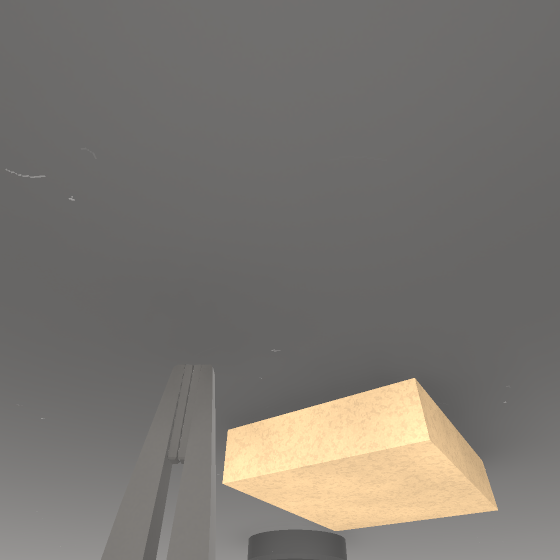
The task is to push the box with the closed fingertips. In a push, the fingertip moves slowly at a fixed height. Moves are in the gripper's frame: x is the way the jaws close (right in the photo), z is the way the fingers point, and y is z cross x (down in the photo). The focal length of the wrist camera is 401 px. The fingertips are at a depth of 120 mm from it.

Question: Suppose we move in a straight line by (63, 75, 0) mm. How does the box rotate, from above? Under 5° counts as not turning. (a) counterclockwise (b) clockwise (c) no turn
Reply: b

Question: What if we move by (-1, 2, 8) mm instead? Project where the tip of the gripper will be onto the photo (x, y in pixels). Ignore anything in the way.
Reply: (197, 347)

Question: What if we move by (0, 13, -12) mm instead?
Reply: (196, 424)

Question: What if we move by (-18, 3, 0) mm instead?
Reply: (137, 372)

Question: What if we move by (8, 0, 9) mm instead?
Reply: (225, 342)

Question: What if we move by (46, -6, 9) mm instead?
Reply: (348, 330)

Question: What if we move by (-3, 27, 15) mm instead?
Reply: (206, 369)
